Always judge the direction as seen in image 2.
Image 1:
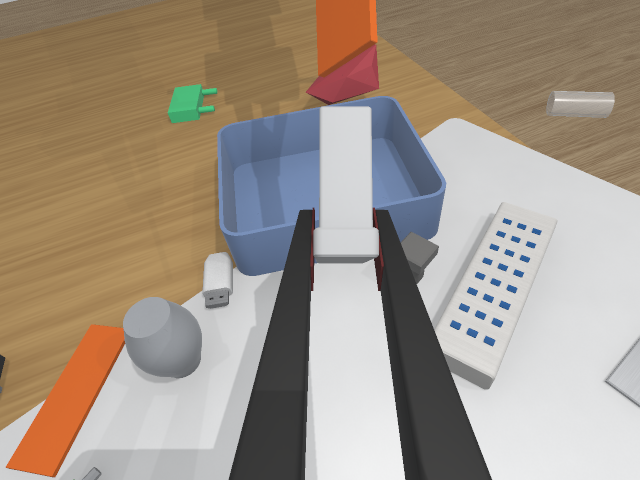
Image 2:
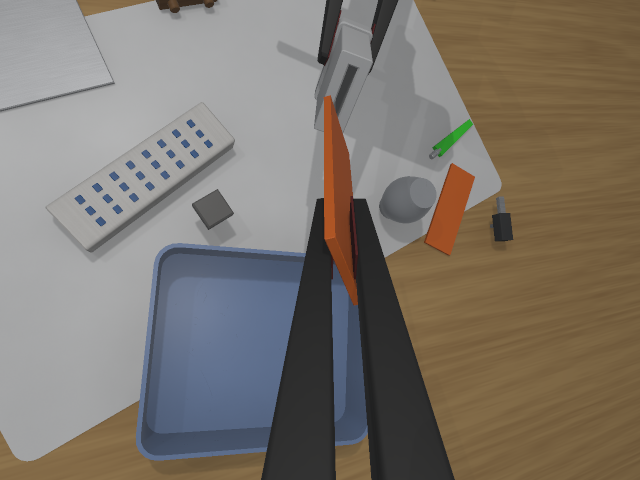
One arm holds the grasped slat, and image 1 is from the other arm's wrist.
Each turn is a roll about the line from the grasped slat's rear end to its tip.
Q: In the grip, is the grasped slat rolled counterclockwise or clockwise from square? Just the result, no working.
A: counterclockwise
